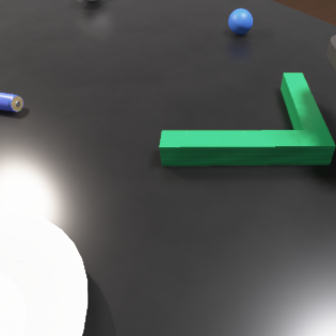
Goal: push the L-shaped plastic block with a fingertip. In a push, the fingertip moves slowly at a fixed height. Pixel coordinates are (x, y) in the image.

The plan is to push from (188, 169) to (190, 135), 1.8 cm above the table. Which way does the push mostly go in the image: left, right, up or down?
up

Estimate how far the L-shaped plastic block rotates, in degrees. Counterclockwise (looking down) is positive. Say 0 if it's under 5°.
-13
